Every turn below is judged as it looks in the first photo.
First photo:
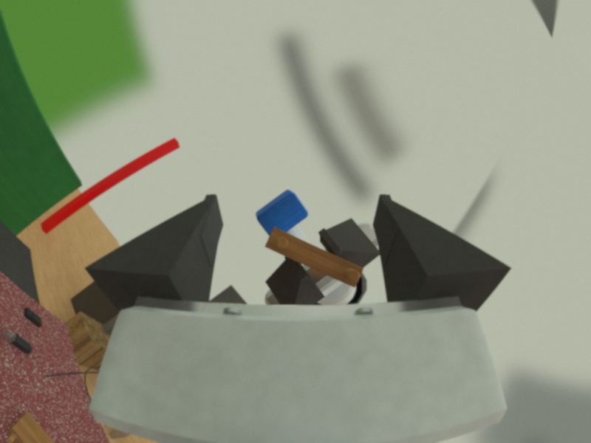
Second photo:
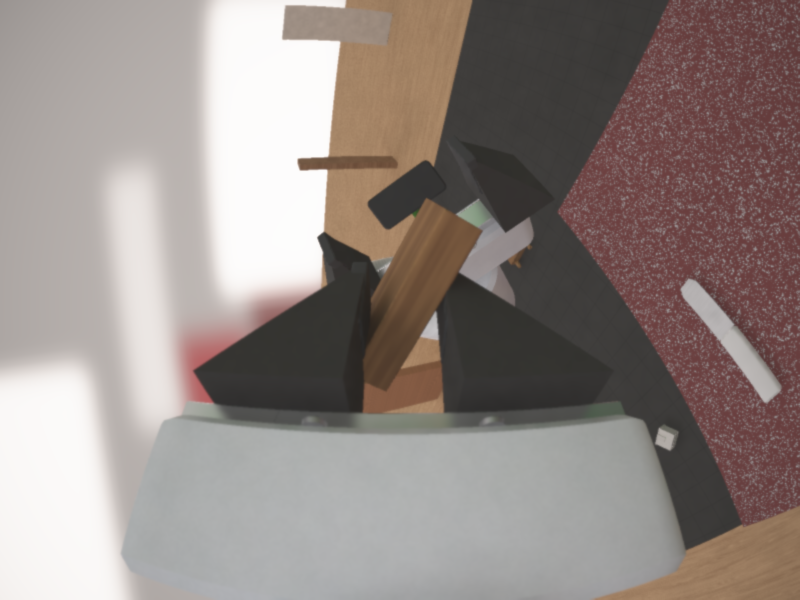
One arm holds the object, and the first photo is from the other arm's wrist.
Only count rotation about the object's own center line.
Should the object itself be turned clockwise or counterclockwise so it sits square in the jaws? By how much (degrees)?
29° clockwise
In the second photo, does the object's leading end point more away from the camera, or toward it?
away
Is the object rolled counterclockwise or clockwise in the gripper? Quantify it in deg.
29° counterclockwise
